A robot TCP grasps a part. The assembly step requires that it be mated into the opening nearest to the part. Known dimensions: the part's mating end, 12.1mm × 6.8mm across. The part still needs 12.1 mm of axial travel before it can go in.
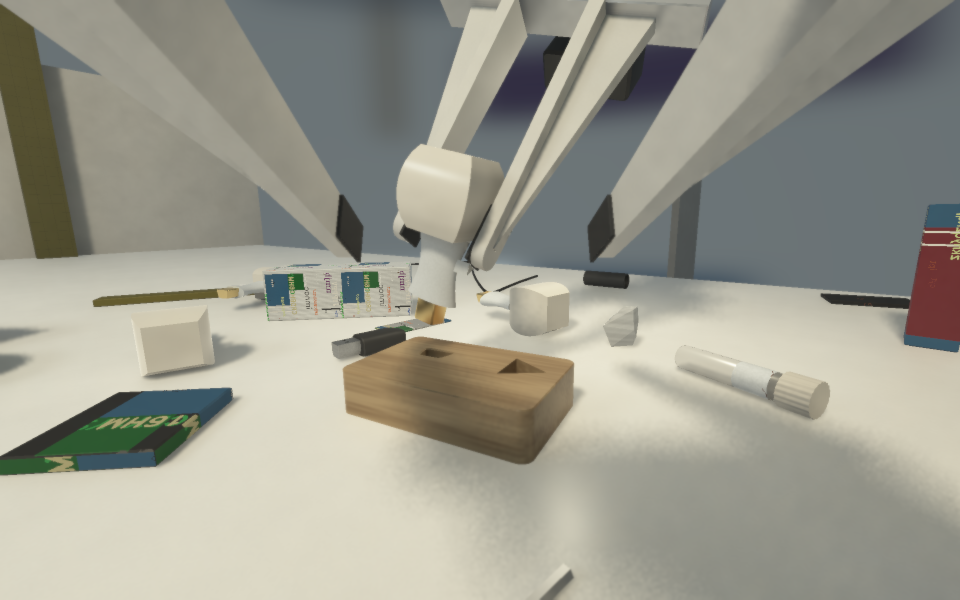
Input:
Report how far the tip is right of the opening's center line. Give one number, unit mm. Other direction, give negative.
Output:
-2.6
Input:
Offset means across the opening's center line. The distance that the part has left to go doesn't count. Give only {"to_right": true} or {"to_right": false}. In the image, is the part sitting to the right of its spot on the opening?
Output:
{"to_right": false}
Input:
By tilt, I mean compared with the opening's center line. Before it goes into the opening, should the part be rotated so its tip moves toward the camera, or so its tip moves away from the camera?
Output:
It should be rotated so its tip moves toward the camera.
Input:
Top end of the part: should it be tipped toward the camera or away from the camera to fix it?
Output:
away
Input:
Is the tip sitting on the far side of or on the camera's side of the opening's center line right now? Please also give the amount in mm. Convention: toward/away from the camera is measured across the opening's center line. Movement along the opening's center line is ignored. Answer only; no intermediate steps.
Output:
far side, 6.2 mm
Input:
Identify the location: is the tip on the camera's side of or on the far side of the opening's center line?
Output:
far side
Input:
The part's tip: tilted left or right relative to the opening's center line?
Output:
left
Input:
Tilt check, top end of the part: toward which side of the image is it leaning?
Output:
Right
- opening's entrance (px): [434, 352]
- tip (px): [427, 319]
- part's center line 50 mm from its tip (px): [452, 196]
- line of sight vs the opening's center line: 71°
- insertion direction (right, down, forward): [0.01, 0.98, 0.19]
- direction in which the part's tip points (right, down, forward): [-0.22, 0.92, 0.31]
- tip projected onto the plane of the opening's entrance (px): [428, 348]
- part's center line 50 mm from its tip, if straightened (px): [422, 192]
